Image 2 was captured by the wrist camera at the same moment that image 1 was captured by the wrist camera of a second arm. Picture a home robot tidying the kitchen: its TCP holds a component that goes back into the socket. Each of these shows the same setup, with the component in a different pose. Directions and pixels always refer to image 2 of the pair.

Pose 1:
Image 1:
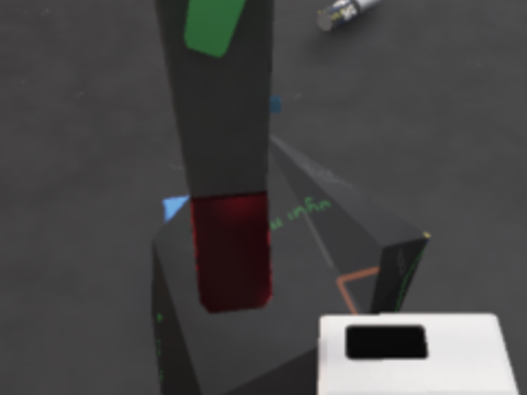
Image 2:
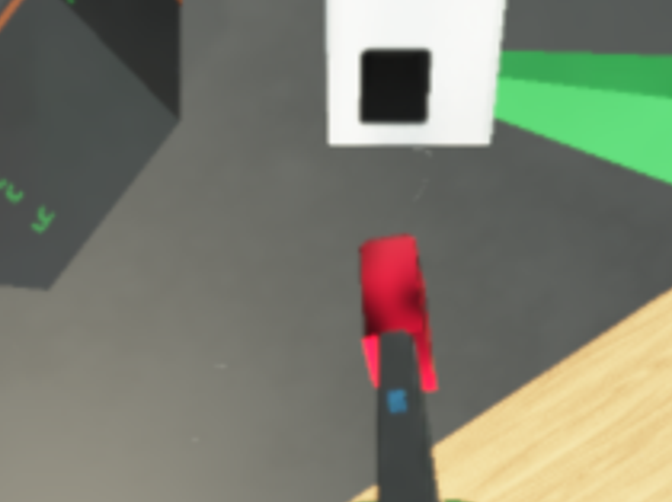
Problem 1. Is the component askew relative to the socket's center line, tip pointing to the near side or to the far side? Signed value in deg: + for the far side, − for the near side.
0
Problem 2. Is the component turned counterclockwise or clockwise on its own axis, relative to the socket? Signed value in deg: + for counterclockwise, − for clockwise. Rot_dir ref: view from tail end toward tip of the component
11
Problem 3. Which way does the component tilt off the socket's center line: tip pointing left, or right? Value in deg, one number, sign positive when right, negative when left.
0
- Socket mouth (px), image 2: [394, 87]
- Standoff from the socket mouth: 7.9 mm

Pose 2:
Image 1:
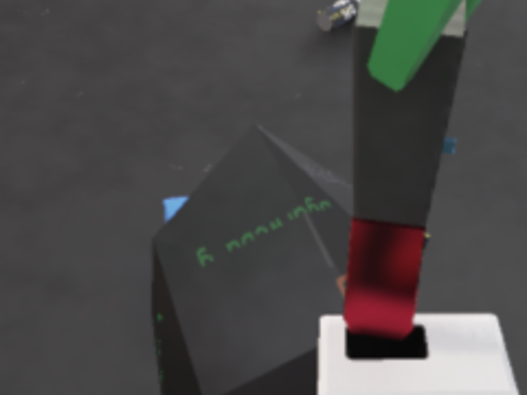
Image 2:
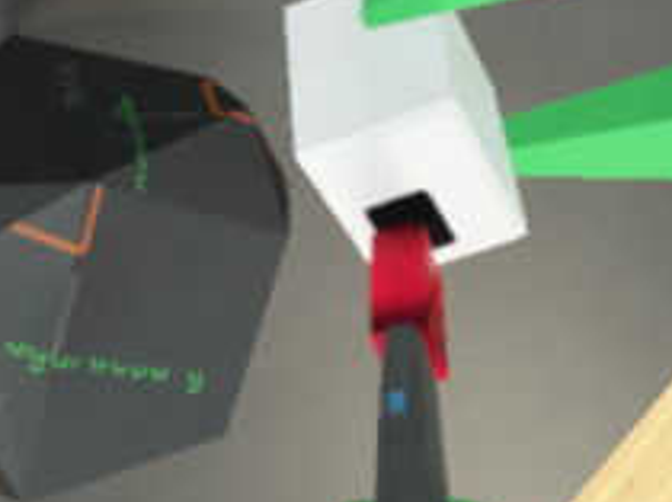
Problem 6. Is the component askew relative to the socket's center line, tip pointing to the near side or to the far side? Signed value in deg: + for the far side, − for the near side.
3
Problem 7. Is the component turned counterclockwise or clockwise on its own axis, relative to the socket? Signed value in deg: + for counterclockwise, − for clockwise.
-9
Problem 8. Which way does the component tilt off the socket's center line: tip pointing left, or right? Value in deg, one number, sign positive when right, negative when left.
5
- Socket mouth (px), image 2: [411, 226]
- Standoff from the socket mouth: 1.8 mm

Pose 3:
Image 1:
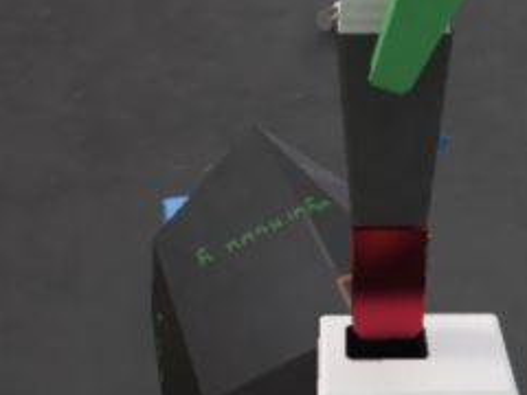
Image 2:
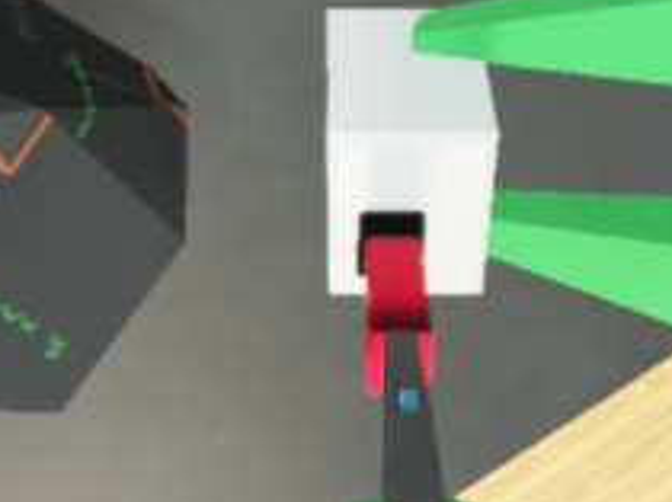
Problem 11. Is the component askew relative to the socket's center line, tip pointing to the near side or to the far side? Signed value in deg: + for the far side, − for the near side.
0
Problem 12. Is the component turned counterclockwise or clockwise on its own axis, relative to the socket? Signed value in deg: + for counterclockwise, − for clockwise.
0
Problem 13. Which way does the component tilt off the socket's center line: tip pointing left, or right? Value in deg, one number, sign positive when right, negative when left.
0
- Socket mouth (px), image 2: [390, 245]
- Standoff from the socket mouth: 2.7 mm

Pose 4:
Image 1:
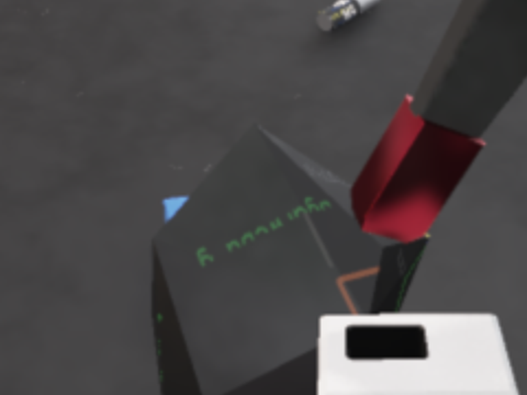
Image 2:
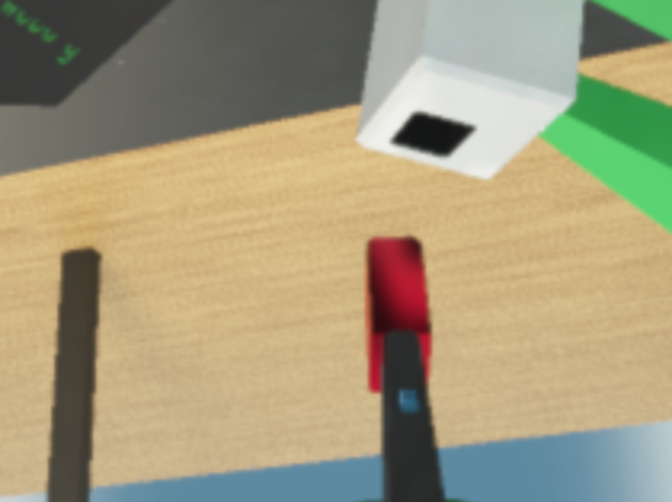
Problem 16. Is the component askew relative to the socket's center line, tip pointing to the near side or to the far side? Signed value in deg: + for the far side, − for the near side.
27
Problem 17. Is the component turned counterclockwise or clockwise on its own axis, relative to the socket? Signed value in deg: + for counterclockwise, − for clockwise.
17
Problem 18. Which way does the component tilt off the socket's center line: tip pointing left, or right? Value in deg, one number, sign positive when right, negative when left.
-9
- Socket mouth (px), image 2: [431, 135]
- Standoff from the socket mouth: 19.3 mm
